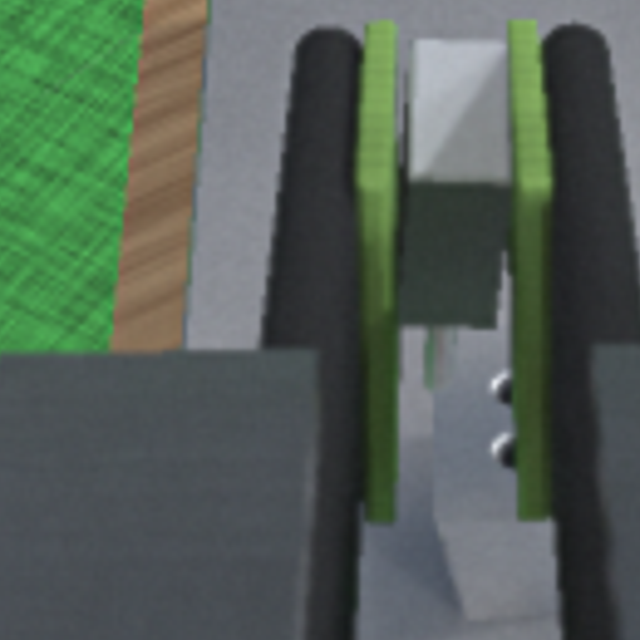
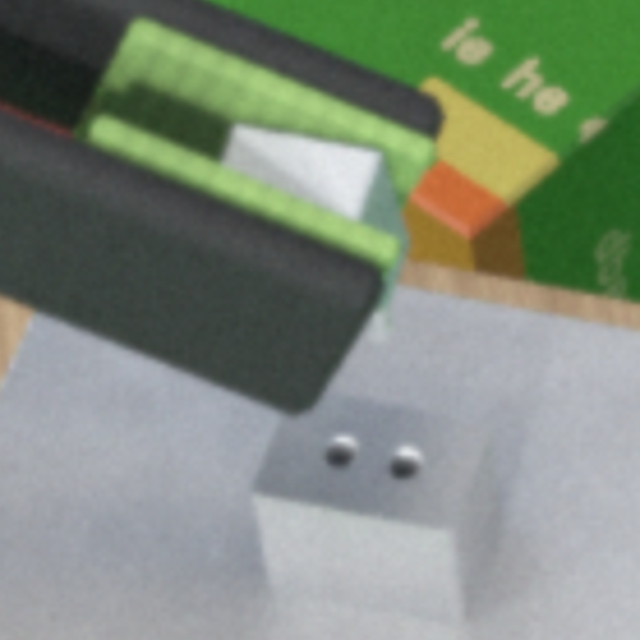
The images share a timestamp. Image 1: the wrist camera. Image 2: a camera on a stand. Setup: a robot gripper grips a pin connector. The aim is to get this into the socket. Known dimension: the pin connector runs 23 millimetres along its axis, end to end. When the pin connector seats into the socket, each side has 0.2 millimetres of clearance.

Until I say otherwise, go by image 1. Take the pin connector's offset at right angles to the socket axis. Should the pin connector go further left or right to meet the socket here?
right

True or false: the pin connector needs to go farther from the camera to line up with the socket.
True

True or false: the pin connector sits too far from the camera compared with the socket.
False

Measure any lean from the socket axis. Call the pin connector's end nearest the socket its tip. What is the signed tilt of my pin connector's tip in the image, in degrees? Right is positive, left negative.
-12°
